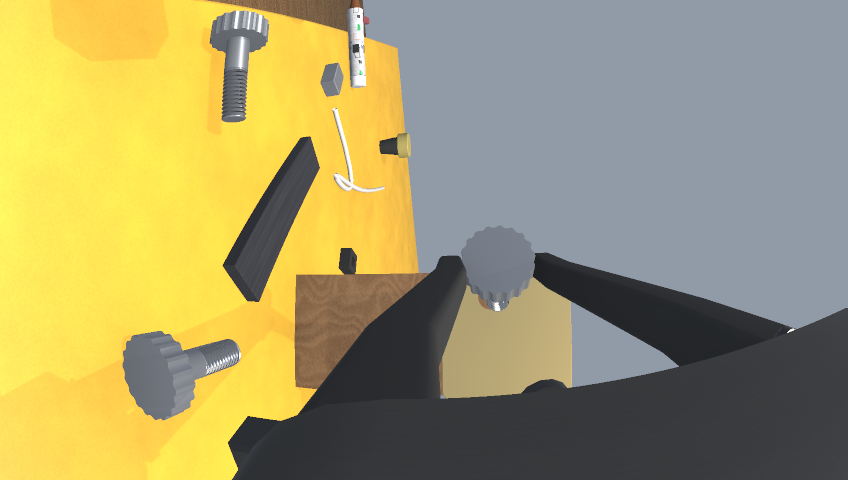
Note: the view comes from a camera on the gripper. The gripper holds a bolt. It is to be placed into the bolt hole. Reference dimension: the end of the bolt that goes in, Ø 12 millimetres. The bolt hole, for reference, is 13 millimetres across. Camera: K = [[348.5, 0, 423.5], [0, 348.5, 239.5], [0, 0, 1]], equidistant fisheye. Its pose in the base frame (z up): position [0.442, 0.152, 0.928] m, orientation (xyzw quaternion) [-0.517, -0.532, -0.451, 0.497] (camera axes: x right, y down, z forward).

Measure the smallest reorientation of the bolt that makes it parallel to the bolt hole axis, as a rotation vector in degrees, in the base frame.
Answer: [-5, 1, 16]

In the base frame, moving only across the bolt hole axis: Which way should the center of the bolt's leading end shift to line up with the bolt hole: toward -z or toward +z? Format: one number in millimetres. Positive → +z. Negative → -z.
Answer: -3

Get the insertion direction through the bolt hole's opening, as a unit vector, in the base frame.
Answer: [0.16, 0.99, 0.00]

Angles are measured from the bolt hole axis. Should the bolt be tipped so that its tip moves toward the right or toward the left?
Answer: Its tip should move toward the left.

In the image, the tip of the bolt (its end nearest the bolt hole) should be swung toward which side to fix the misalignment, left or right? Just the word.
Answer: left

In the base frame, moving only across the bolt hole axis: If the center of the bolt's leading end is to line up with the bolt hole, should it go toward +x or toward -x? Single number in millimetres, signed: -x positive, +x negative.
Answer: +3

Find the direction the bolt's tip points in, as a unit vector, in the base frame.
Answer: [0.43, 0.90, 0.09]

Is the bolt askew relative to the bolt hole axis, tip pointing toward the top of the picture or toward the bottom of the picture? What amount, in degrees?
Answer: down, 16°

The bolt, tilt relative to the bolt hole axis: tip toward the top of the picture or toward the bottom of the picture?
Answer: down

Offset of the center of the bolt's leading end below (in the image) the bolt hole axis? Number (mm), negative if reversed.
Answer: +3

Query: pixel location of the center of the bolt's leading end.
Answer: (497, 300)

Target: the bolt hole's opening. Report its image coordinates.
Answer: (490, 297)

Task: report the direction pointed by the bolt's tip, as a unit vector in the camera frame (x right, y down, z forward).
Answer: [0.19, 0.48, 0.85]

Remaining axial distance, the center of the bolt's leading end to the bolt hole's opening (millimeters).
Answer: Unclear from nearly end-on: roughly 0 to 17 mm. A side view would help.

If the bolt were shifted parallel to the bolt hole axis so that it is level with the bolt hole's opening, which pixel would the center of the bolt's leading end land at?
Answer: (495, 302)

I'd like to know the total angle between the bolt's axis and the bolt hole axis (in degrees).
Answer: 17°
